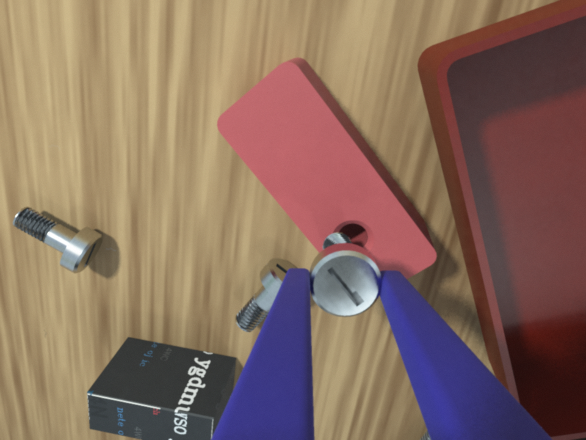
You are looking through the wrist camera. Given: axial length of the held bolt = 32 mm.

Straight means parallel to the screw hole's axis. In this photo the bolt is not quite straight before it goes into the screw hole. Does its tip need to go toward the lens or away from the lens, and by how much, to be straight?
Toward the lens, 7°
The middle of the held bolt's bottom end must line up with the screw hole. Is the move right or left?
Right
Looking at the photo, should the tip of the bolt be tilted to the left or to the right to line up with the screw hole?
To the right.
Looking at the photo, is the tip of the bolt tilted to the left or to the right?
To the left.
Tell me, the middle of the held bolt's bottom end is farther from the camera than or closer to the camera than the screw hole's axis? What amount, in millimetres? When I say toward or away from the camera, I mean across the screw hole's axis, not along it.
0.3 mm farther
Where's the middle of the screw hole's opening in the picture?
[352, 239]
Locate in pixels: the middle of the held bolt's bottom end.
[337, 246]
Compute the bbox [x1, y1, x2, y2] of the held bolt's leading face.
[322, 232, 352, 259]
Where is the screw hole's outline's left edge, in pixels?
[337, 238]
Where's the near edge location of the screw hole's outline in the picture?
[353, 225]
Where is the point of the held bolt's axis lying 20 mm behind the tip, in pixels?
[342, 269]
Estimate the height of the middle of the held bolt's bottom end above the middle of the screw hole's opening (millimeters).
4.8
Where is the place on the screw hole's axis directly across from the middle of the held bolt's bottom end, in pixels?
[352, 245]
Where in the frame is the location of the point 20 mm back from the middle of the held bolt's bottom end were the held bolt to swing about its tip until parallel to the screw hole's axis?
[335, 276]
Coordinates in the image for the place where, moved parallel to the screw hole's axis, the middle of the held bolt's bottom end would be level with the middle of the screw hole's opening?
[337, 239]
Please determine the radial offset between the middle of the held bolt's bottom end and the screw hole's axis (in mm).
5.0
